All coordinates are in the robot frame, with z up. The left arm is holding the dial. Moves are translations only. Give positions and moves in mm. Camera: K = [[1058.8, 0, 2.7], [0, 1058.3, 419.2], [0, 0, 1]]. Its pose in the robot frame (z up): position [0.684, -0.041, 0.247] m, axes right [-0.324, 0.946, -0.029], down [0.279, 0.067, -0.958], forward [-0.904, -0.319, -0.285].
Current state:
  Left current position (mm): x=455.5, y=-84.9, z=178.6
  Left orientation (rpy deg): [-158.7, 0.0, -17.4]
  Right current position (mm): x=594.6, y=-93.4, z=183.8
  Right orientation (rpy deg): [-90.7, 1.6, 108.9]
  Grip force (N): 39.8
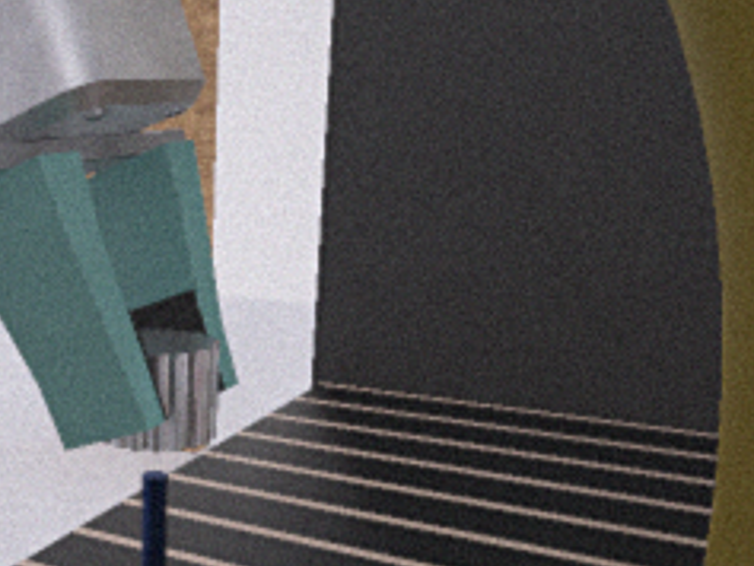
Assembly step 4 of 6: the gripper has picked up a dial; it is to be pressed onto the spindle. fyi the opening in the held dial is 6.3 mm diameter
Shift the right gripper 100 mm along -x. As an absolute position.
x=494.6, y=-93.4, z=183.8
